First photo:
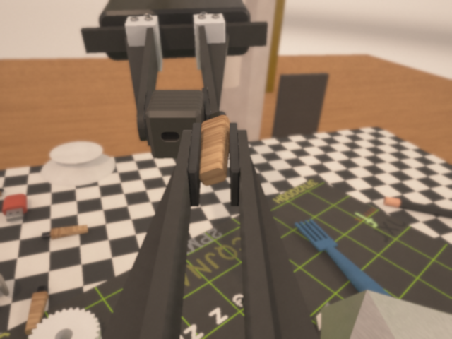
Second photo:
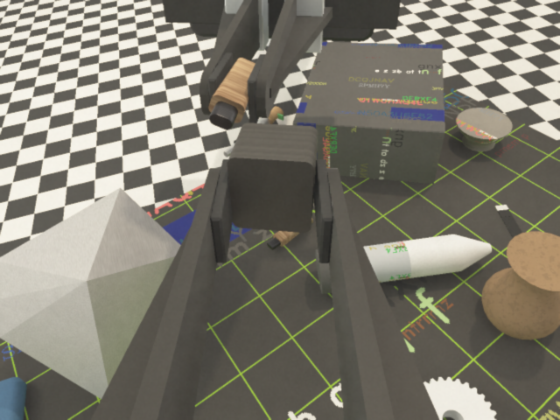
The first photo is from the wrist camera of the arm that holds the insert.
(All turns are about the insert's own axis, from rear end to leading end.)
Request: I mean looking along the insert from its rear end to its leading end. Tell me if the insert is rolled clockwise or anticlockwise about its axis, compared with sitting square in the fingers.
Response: Anticlockwise

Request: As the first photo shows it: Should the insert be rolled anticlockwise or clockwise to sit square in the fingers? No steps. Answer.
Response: Clockwise

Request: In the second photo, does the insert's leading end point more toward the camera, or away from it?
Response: Toward

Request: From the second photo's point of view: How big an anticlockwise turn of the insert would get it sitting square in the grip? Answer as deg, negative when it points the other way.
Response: 22.4
